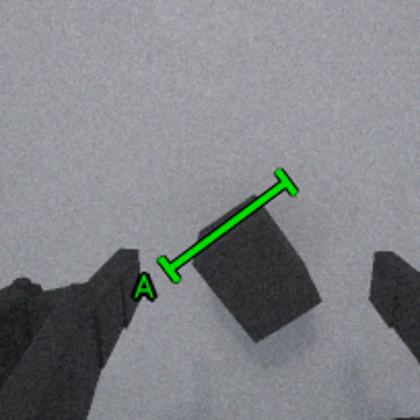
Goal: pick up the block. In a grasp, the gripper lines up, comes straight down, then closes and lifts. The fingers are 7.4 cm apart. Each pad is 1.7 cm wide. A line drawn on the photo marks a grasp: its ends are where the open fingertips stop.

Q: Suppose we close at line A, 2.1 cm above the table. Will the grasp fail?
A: No.
